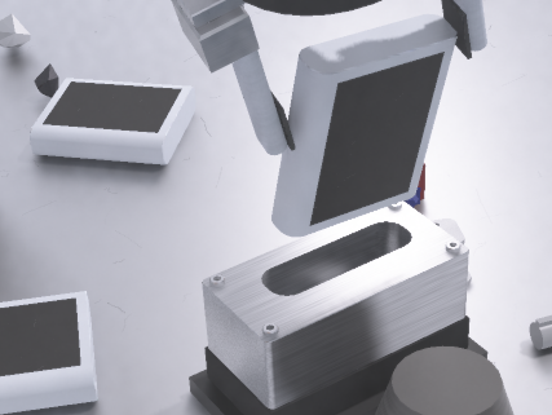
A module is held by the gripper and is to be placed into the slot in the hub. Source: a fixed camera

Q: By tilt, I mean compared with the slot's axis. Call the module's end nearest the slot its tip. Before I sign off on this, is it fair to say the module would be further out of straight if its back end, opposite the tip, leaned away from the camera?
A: No
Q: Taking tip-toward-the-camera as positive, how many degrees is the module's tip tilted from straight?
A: -6 degrees
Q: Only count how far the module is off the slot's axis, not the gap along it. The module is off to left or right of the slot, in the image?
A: Right
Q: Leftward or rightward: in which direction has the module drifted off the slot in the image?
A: Rightward
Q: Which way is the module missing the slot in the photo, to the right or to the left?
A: It's missing it to the right.
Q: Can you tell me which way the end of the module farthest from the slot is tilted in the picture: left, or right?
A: Right
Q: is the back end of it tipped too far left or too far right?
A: right
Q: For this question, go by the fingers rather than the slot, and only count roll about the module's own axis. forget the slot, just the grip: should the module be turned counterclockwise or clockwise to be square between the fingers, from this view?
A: clockwise
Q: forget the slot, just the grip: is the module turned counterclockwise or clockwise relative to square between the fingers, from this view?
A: counterclockwise
